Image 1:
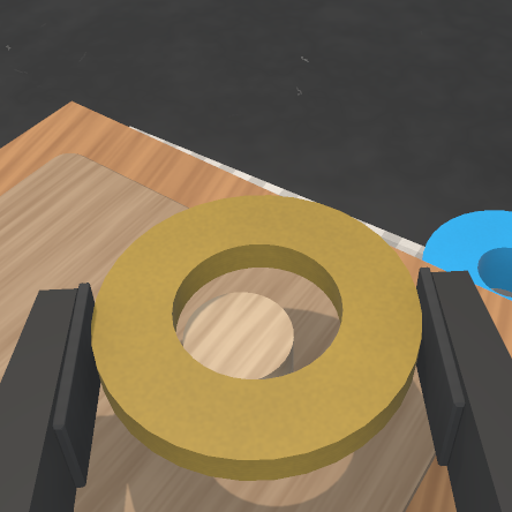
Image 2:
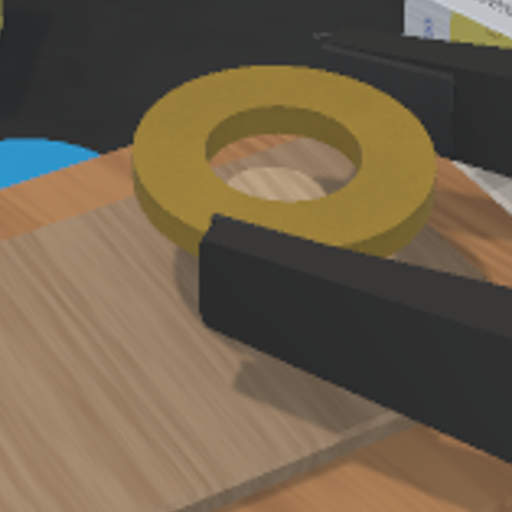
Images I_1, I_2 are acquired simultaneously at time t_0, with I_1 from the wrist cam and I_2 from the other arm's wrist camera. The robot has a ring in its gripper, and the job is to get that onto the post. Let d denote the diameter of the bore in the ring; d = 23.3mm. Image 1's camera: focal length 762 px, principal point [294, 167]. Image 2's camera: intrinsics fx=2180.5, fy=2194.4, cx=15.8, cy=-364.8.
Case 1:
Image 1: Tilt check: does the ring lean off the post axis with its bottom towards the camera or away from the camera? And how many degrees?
0 deg
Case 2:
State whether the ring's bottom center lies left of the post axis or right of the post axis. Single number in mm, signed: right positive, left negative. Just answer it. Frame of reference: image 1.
3
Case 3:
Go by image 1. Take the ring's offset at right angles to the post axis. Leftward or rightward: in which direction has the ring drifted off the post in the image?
Rightward
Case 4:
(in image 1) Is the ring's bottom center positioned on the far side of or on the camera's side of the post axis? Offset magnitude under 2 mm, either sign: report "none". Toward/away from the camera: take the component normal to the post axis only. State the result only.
none
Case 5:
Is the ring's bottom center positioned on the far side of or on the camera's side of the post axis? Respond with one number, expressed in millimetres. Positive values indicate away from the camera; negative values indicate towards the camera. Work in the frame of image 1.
0
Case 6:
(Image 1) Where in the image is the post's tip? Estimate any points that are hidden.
[238, 335]
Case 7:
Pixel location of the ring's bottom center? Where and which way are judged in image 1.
[258, 329]
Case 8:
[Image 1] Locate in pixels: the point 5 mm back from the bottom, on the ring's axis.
[257, 306]
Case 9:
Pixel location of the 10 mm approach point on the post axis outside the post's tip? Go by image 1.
[235, 289]
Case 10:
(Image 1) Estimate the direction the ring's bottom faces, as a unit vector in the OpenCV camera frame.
[-0.01, 0.76, 0.65]
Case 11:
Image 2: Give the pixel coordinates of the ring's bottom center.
[282, 180]
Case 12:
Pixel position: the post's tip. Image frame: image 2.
[273, 199]
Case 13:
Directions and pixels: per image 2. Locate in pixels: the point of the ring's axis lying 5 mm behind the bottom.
[283, 152]
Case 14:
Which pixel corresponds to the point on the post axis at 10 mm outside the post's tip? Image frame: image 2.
[275, 143]
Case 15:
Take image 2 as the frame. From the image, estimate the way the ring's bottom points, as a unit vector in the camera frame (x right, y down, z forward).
[0.03, 0.92, 0.39]
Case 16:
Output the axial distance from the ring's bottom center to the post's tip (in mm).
1 mm
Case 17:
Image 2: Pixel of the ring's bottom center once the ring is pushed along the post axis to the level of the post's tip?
[282, 188]
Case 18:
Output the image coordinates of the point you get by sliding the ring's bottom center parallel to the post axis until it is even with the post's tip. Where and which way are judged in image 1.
[258, 335]
